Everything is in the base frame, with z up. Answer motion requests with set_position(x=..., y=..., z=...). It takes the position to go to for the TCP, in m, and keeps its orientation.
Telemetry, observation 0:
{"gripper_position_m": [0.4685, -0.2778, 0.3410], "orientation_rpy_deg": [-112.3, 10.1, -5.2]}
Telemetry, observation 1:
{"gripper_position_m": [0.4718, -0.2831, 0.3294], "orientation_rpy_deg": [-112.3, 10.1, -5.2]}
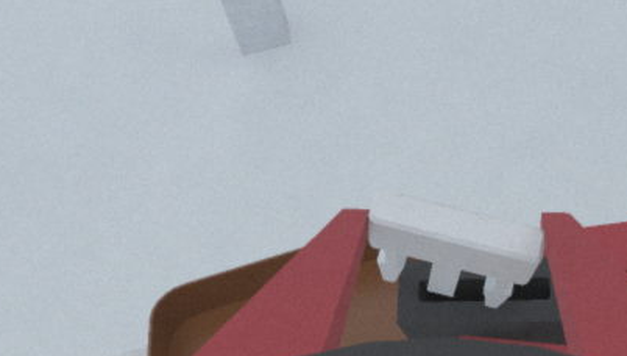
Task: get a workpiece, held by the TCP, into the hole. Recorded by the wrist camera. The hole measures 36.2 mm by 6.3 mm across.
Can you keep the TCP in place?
set_position(x=0.4718, y=-0.2831, z=0.3294)
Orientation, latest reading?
[-112.3, 10.1, -5.2]
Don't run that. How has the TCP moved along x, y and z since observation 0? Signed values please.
[0.0033, -0.0053, -0.0116]
